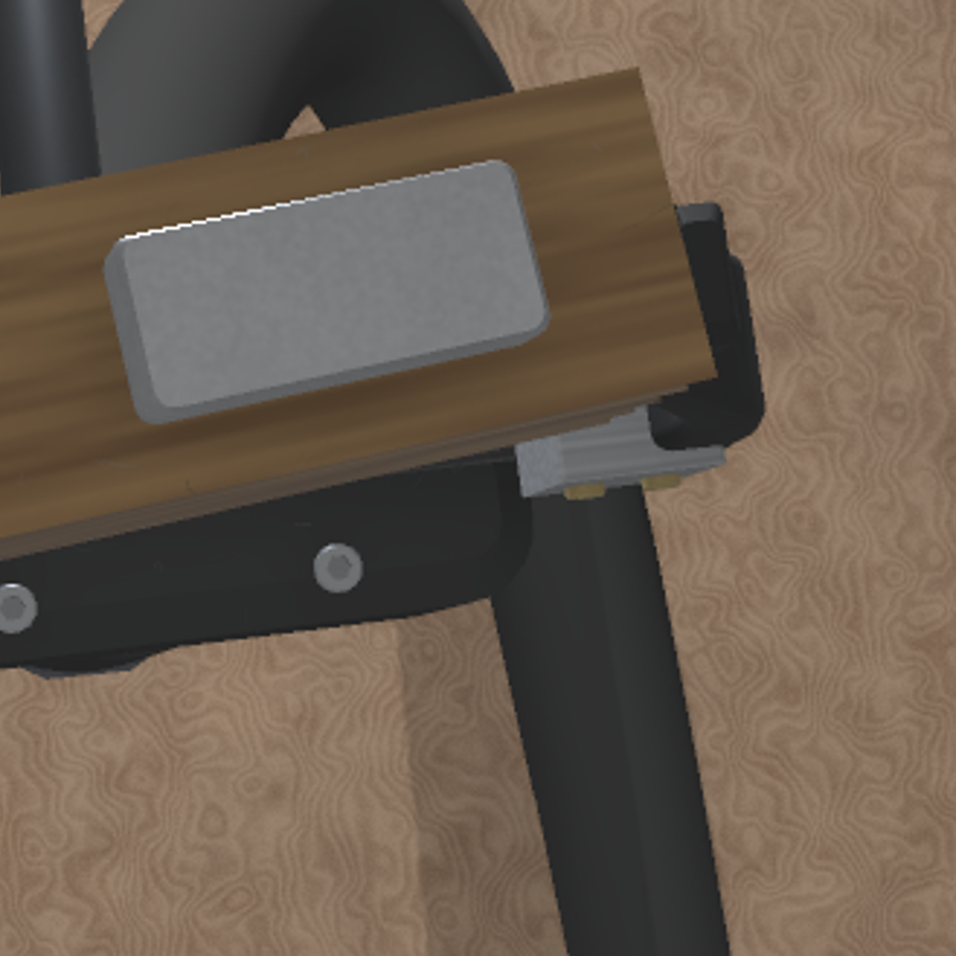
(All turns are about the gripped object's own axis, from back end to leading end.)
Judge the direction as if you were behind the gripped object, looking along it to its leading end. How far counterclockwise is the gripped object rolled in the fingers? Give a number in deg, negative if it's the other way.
-6

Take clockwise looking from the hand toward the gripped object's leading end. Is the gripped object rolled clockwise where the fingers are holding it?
Yes

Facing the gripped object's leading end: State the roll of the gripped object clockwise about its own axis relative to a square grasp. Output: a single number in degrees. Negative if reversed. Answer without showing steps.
-6

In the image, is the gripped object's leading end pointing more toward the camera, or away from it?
Toward
